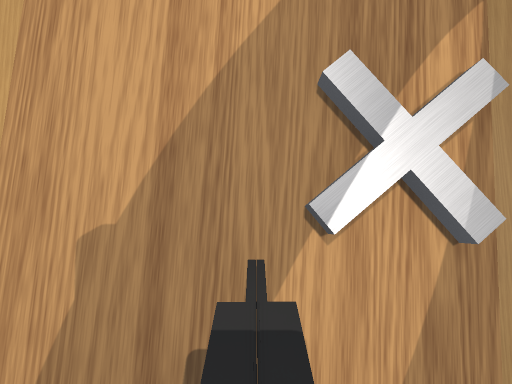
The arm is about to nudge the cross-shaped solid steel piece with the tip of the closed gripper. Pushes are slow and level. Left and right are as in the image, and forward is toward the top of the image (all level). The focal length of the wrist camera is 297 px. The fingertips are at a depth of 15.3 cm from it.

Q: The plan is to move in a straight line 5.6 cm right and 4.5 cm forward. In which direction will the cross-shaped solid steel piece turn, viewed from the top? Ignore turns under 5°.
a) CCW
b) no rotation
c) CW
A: b
